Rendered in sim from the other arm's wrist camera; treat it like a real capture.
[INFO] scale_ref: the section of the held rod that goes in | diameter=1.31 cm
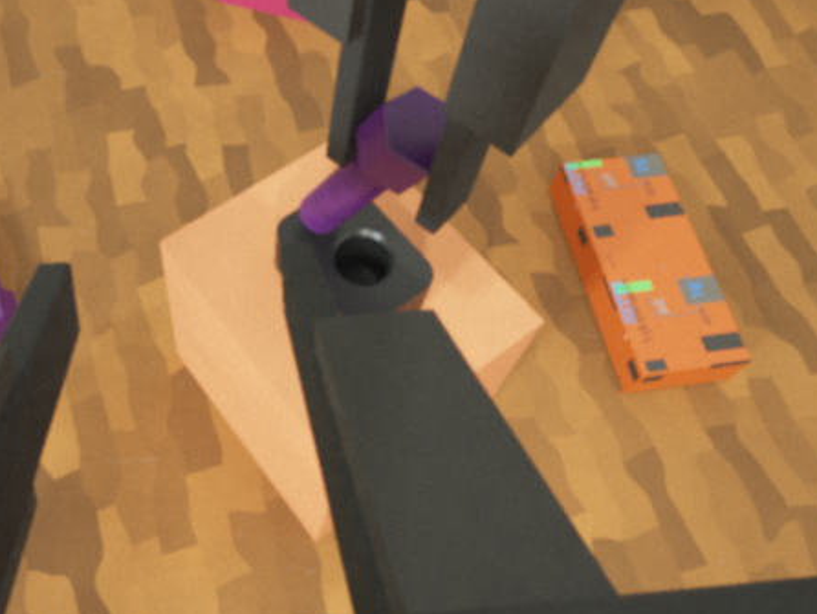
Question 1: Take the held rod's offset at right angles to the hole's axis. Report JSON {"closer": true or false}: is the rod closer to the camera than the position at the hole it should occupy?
{"closer": false}
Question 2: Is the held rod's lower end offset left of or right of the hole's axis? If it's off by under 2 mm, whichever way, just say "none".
left
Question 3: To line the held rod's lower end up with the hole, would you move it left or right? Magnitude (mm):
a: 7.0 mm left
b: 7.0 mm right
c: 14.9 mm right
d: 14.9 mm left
c
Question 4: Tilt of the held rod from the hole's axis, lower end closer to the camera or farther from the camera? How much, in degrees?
farther, 10 deg
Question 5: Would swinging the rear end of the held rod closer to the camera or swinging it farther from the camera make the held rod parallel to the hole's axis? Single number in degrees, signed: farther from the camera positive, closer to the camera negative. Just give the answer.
10
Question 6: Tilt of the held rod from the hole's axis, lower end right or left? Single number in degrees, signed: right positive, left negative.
-20
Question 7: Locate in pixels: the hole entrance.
[362, 257]
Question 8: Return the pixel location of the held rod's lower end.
[319, 212]
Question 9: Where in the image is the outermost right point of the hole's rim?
[390, 262]
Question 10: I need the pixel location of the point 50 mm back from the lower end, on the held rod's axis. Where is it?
[396, 151]
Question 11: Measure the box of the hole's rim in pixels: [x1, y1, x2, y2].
[334, 233, 391, 281]
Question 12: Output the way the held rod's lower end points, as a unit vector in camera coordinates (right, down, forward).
[-0.31, 0.25, 0.92]
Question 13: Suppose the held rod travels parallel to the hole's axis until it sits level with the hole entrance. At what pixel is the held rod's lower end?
[318, 221]
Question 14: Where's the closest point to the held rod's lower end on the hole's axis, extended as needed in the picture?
[365, 248]
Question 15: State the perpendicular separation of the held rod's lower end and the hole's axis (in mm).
17.6 mm
